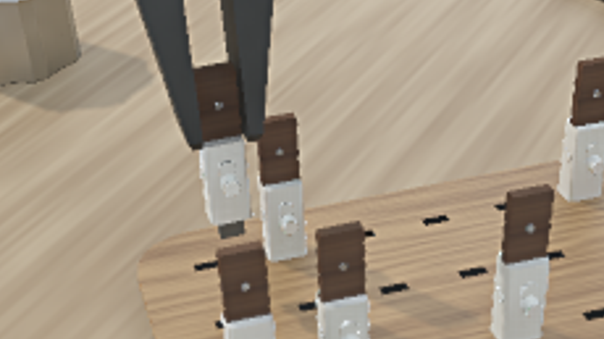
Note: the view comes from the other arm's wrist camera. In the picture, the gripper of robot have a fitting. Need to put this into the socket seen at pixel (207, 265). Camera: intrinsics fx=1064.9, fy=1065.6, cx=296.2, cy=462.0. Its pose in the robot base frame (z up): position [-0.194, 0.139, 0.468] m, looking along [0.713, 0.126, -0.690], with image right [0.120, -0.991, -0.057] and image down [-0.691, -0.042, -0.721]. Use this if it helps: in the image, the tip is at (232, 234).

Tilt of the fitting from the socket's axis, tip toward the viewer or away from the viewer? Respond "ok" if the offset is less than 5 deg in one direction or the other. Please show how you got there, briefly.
Tip at (232, 234)
30 mm back along its center line: (213, 81)
If it were straight, that would be at (214, 78)
The difference has a component of 3.4 px toward the viewer
At about 2.57 px/mm, that's 3.4 / 2.57 = 1.3 mm
Its back end leans asin(1.3 / 30) = 2° that way, so its tip points away from the viewer
Answer: ok
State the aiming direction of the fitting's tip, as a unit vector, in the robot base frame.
[0.04, 0.00, -1.00]
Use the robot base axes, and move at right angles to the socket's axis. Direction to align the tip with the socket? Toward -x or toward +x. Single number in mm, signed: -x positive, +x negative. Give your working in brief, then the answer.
Move to the right ≈ -5.3 mm, along [0.24, -0.97, 0.00]
Move away from the viewer ≈ 5.9 mm, along [0.97, 0.24, 0.00]
x: -5.3 × 0.24 + 5.9 × 0.97 = 4.5 mm
Answer: -4.5
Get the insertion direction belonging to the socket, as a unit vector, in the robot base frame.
[0.00, 0.00, -1.00]
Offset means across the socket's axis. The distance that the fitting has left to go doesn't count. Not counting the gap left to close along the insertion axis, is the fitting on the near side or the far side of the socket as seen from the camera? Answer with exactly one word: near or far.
near
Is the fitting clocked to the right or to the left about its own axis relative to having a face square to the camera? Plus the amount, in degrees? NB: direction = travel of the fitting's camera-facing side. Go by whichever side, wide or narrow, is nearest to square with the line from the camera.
Unclear from this view: somewhere between 22 deg left and 24 deg right. A closer look or another angle would help.
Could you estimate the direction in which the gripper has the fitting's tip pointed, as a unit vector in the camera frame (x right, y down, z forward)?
[0.06, 0.69, 0.72]
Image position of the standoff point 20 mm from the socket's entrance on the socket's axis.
(195, 172)
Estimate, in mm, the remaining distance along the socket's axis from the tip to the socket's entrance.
9.9 mm
